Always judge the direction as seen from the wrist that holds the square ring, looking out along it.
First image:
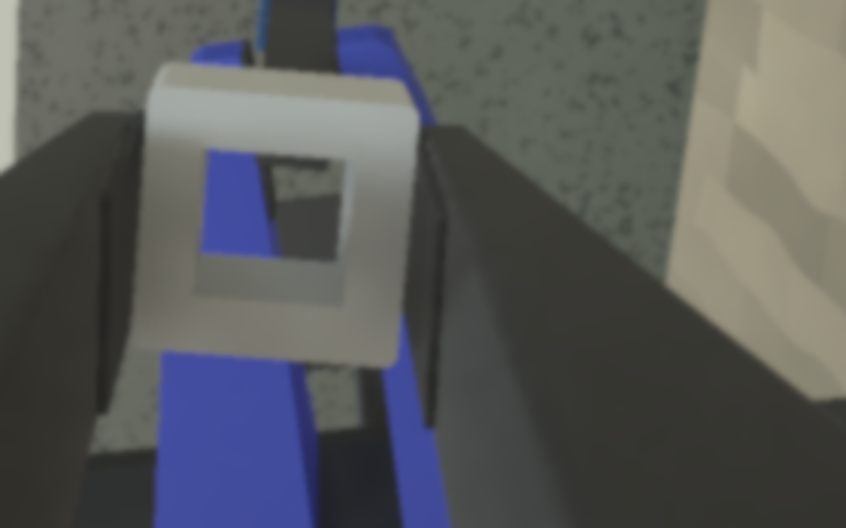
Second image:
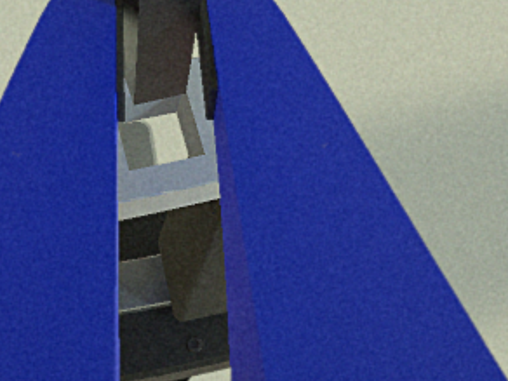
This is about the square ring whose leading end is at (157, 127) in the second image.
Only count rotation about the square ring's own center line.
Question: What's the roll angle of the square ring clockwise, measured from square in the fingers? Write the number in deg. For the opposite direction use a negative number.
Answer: 2.3
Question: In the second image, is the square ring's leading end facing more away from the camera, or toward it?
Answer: Toward
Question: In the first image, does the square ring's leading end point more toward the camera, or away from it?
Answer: Away
